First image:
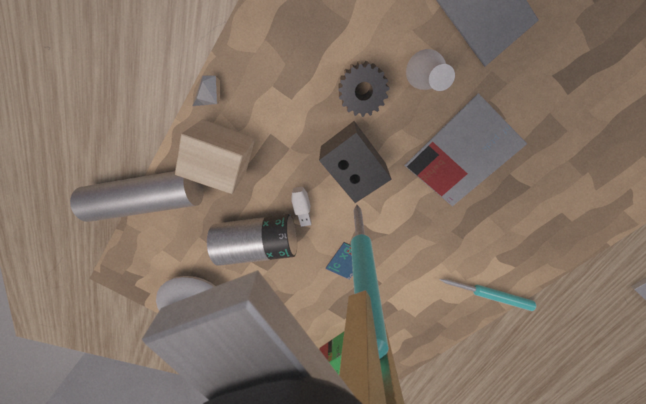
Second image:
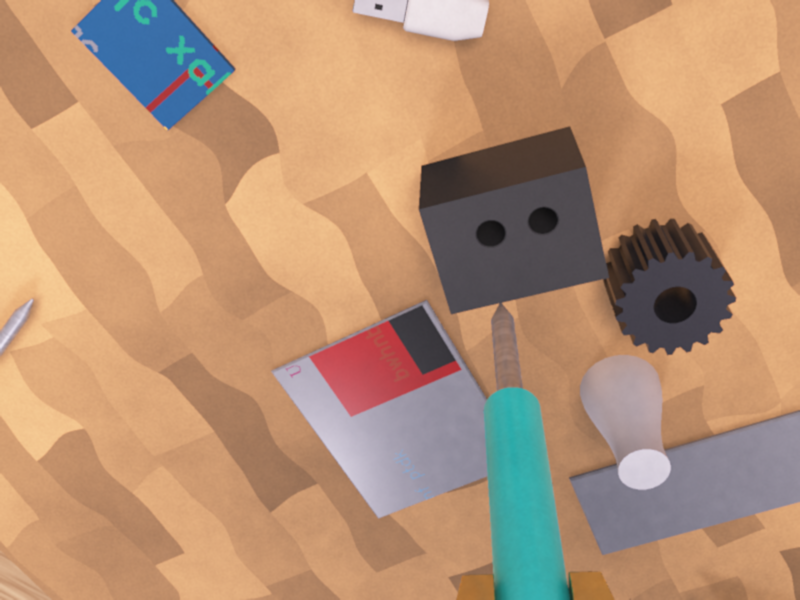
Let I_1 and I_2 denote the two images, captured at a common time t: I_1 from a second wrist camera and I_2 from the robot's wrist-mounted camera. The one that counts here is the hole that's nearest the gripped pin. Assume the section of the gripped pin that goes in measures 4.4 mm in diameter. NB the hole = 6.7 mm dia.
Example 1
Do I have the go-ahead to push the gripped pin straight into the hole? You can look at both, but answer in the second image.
Yes. It's lined up and straight, so slide it straight in.
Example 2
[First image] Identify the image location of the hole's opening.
[354, 179]
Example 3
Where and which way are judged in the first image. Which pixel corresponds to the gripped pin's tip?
[356, 204]
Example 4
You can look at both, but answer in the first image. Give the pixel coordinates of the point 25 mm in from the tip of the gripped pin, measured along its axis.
[359, 230]
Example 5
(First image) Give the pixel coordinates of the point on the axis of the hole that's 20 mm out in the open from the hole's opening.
[356, 193]
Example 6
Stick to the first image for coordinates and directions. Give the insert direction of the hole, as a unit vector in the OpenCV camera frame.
[0.05, -0.48, 0.87]
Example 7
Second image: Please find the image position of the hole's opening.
[491, 234]
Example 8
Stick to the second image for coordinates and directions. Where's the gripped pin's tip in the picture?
[500, 304]
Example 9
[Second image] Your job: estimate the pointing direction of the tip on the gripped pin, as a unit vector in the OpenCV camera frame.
[0.05, -0.49, 0.87]
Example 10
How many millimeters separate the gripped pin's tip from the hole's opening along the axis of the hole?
34.0 mm
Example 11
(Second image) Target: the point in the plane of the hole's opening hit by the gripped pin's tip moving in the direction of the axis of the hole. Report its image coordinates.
[492, 232]
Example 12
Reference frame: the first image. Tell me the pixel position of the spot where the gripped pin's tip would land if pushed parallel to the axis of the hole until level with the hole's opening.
[354, 179]
